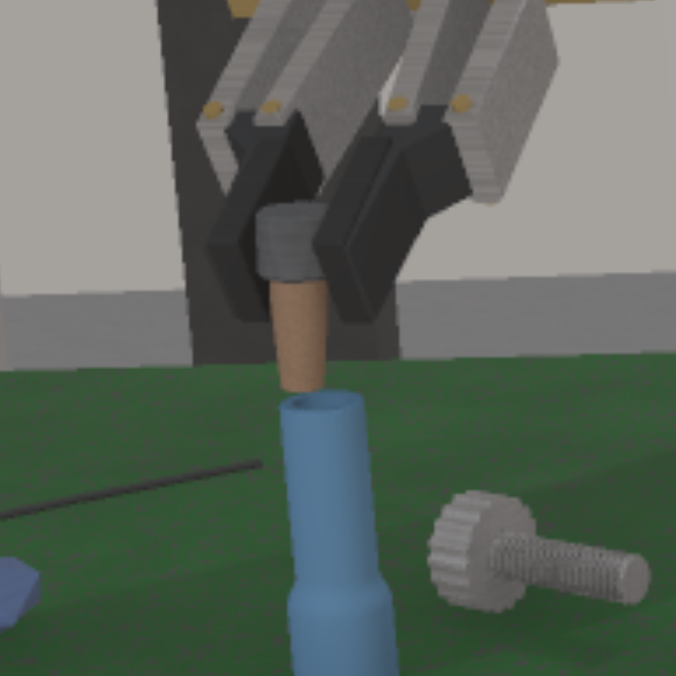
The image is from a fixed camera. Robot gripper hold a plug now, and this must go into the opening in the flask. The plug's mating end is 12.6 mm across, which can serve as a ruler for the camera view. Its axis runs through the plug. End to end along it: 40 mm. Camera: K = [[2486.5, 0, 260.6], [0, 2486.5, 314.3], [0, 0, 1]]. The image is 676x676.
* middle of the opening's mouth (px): (321, 401)
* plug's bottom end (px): (302, 386)
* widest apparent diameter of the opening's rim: 59 px
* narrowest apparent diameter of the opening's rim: 15 px
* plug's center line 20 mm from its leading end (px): (299, 298)
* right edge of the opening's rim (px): (350, 398)
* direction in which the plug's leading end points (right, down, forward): [0.04, 0.97, 0.24]
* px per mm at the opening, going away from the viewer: 1.2
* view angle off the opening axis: 75 degrees
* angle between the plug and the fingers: 59 degrees
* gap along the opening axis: 3 mm
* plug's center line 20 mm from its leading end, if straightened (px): (294, 298)
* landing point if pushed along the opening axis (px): (304, 401)

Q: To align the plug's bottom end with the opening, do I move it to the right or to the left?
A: right

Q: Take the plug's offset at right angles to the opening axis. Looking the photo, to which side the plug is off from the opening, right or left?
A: Left

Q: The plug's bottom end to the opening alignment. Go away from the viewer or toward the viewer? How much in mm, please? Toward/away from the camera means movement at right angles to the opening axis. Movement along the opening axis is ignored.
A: Can't tell exactly from this view: probably between 4 mm toward and 9 mm away. A closer look or another angle would help.
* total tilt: 3 degrees
